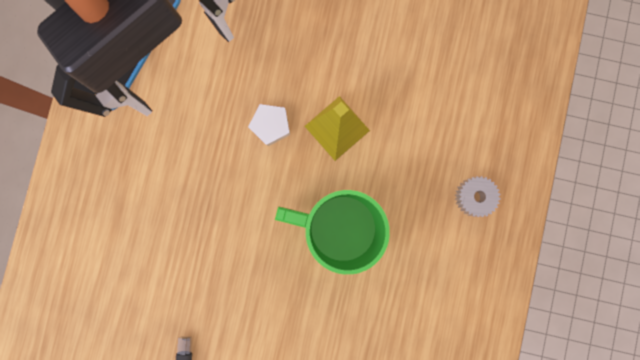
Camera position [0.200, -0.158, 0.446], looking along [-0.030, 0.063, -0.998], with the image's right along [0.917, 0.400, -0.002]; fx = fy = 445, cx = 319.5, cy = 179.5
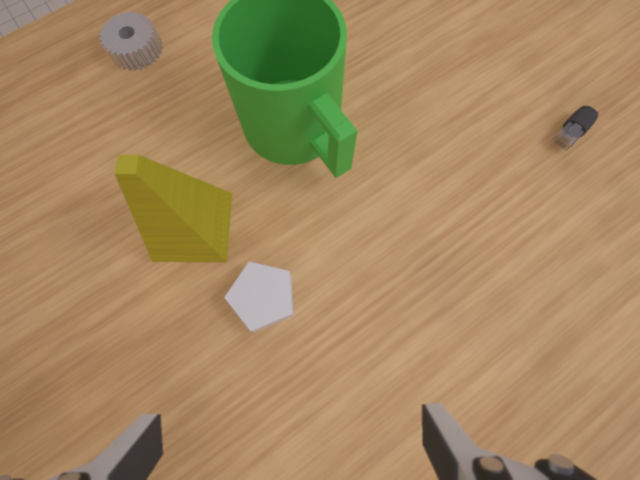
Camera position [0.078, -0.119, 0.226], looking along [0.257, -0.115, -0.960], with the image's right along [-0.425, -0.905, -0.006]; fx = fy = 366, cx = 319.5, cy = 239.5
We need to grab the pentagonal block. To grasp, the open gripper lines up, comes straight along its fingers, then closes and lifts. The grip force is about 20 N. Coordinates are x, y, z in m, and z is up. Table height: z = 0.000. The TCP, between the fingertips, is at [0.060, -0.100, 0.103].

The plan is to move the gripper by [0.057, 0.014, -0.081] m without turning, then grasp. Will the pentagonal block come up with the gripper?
No.

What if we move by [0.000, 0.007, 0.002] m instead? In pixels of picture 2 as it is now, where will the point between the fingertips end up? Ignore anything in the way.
[271, 441]
